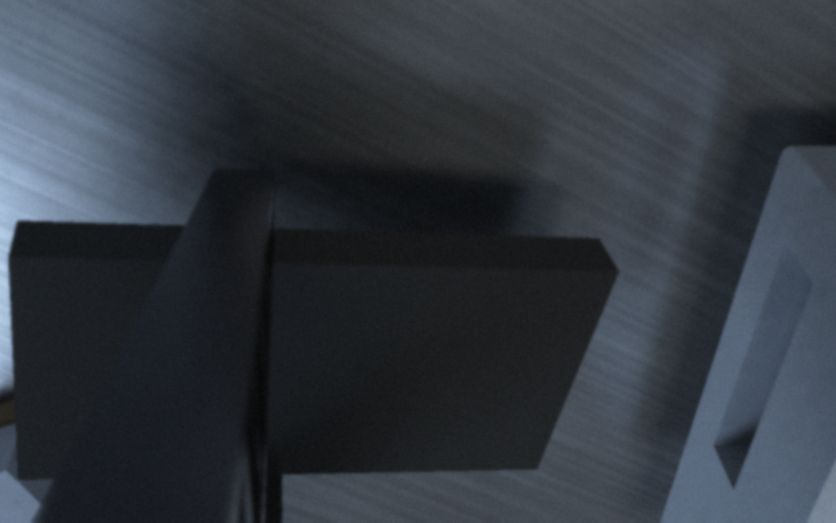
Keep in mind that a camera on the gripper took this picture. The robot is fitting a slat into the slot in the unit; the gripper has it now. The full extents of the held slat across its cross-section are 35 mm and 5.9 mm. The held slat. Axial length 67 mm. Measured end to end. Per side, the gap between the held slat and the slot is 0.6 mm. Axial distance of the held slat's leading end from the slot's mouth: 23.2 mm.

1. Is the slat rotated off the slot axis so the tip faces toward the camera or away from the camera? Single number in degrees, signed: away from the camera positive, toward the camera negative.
11
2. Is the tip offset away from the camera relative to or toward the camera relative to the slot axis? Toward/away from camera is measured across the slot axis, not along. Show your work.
Tip at (567,360), slot at (757,373)
Gap along the axis ≈ 23.2 mm
Pushed straight in, it lands at (750,360)
Its miss has a component of 5.7 px away from the camera
Scale that way ≈ 3.74 px/mm
Offset = 5.7 / 3.74 = 1.5 mm
Answer: away
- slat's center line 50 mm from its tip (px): (169,359)
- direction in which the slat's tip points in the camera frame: [0.98, 0.05, 0.18]
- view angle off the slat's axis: 64°
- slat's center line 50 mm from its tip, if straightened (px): (173,360)
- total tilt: 11°
